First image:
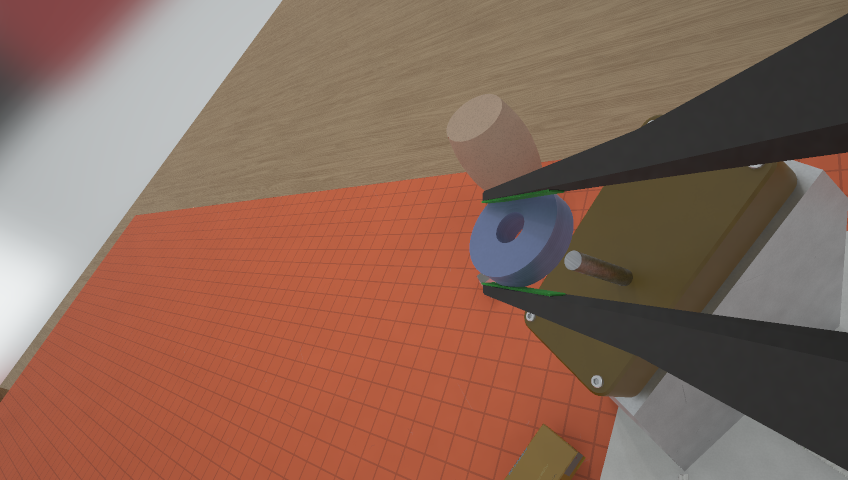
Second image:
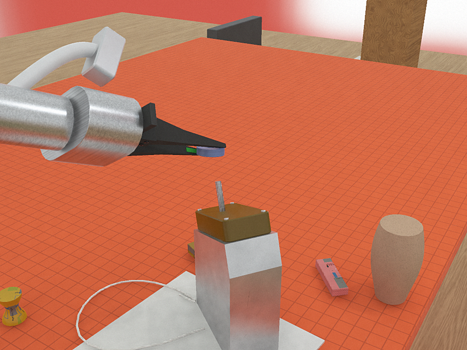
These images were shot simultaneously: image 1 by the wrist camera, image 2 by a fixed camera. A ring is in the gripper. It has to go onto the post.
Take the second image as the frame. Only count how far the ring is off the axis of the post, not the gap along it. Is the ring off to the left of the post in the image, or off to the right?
It's off to the left.

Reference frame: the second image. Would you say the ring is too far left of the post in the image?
Yes

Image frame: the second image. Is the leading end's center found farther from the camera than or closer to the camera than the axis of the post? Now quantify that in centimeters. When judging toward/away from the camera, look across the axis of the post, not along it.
Closer, 0.4 cm

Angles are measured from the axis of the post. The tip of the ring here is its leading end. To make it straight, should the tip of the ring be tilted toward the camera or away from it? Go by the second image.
The tip should be tilted 9° toward the camera.

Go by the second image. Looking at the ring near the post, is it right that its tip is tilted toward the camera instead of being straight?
No

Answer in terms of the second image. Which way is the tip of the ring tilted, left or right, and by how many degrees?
Left, 10 degrees

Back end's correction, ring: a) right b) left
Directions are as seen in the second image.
b
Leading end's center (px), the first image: (527, 240)
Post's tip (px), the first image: (572, 260)
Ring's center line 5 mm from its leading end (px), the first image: (516, 232)
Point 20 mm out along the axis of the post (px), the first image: (534, 247)
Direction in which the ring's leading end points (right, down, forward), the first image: [0.73, 0.45, 0.52]
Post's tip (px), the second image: (218, 181)
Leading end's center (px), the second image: (210, 154)
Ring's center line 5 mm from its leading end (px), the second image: (210, 149)
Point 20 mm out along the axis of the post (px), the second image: (215, 163)
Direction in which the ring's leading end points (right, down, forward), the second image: [-0.04, 0.97, 0.24]
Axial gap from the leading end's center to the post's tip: 3.0 cm
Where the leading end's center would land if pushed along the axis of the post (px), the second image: (214, 182)
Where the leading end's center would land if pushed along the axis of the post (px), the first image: (587, 260)
